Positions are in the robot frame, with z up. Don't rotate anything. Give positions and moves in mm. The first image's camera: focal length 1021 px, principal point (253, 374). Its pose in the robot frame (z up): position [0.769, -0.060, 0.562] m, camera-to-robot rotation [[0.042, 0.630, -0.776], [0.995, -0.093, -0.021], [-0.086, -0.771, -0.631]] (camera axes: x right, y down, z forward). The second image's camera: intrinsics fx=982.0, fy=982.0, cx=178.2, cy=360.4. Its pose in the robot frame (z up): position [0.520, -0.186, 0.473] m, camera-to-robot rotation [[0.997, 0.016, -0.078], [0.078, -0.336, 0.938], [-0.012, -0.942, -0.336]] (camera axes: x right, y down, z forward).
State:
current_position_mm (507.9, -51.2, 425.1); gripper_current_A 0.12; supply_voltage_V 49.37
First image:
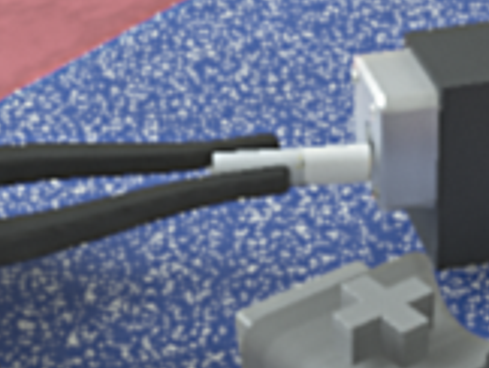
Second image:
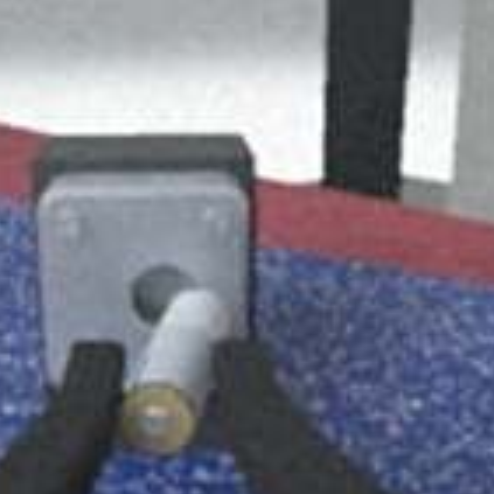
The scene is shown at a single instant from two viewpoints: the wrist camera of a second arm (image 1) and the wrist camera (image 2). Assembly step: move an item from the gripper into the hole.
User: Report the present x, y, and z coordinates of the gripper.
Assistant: (507.9, -51.2, 425.1)

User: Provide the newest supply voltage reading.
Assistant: 49.37 V

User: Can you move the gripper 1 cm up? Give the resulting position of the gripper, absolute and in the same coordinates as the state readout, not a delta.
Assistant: (507.9, -51.2, 435.1)
